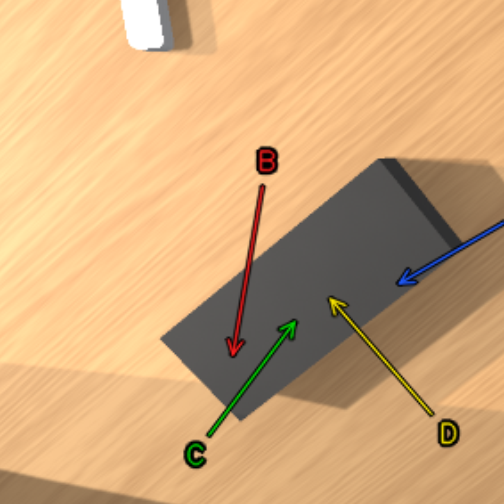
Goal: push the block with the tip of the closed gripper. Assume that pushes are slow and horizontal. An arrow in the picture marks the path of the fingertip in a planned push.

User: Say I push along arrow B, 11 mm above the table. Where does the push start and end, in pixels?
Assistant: From [262, 186] to [232, 354]

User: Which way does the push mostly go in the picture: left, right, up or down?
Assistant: down

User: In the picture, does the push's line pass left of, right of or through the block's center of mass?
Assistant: Left of it

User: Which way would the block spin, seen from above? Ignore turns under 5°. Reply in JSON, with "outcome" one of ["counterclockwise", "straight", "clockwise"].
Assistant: {"outcome": "counterclockwise"}
